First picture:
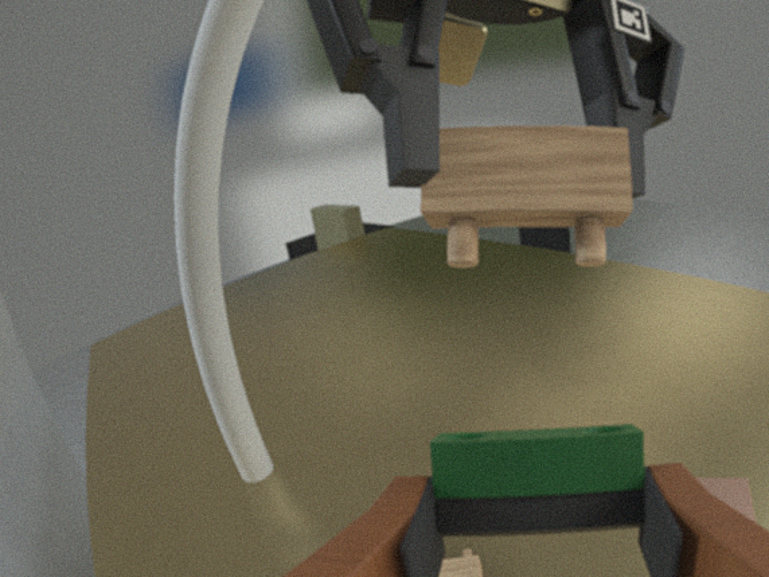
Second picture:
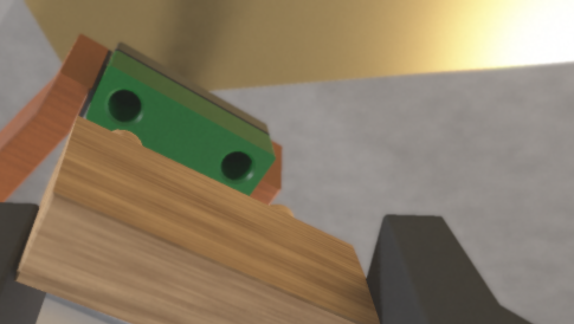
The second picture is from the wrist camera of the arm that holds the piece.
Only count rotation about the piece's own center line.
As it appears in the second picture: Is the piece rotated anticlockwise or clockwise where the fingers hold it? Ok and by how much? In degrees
clockwise, 28 degrees

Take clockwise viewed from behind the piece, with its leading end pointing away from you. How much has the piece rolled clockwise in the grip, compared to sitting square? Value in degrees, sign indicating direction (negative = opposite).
28
